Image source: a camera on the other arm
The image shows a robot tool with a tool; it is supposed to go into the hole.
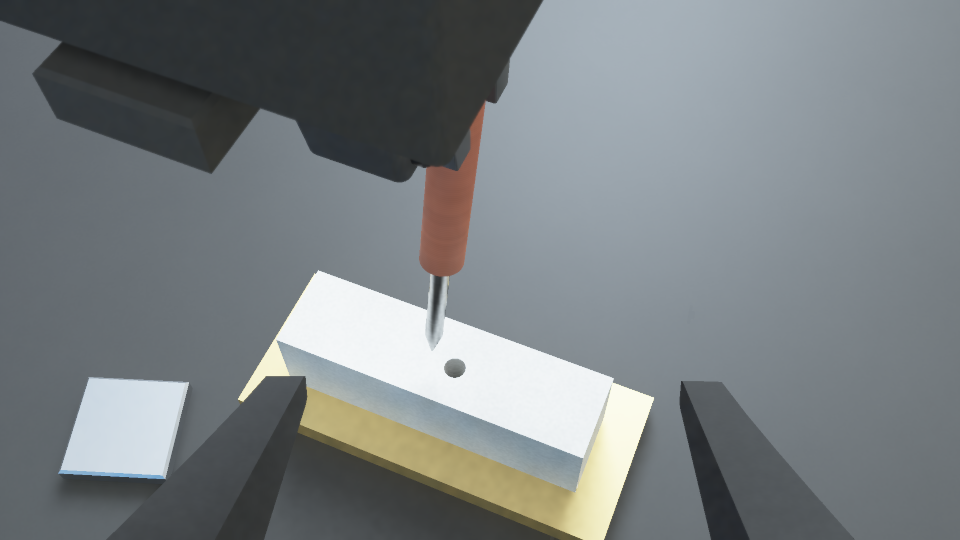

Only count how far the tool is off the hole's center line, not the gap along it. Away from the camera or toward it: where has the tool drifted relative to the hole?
Away from it
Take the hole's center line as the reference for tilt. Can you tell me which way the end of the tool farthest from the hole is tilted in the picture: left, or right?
Right
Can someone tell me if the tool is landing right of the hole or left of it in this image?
It's landing left of it.
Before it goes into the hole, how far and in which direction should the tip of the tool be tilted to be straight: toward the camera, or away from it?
8° away from the camera
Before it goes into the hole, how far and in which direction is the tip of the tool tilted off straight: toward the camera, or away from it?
8° toward the camera
